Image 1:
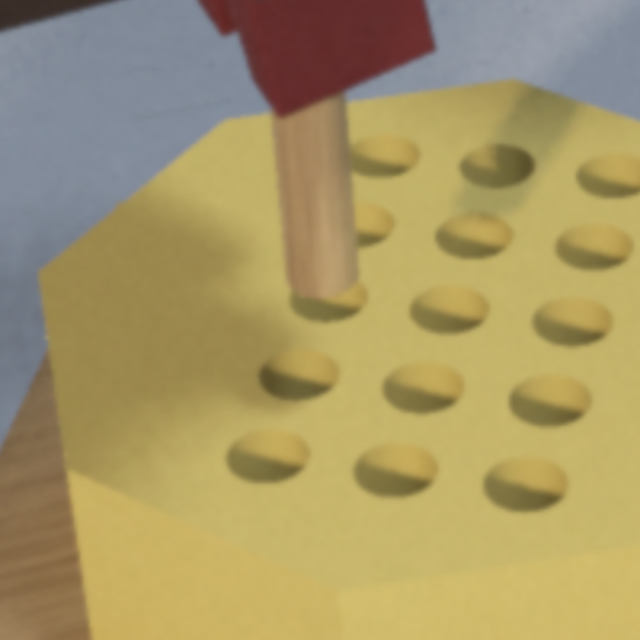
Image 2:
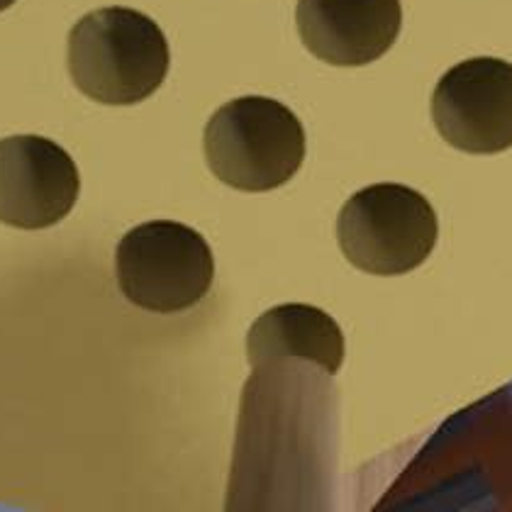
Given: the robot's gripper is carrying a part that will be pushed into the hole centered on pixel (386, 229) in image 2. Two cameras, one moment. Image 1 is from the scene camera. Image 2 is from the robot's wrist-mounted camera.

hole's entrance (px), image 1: (395,470)
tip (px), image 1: (322,280)
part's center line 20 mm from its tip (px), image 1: (310,127)
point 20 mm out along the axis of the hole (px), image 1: (386,331)
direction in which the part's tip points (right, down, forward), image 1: [0.08, 0.81, 0.58]
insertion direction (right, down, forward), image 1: [0.07, 0.78, 0.62]
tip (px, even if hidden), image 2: (291,398)
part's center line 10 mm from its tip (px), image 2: (284,470)
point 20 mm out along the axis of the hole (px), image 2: (400,340)
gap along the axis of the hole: 2.2 cm
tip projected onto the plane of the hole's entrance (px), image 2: (291,268)
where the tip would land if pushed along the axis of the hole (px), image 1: (335,434)
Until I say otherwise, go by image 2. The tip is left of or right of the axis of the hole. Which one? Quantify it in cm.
left, 0.9 cm
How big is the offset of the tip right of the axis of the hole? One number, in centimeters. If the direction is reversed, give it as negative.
-0.9
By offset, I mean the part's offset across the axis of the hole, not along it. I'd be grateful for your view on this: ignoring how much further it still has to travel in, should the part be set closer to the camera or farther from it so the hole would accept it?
closer
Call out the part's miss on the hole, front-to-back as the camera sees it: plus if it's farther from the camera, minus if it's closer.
+3 mm
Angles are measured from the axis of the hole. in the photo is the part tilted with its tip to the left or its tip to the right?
right
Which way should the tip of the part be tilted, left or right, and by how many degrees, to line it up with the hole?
Left, 3 degrees
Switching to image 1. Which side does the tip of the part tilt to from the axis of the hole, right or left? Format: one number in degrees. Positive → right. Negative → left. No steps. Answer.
0
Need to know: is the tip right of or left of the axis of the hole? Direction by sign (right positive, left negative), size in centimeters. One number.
-0.7
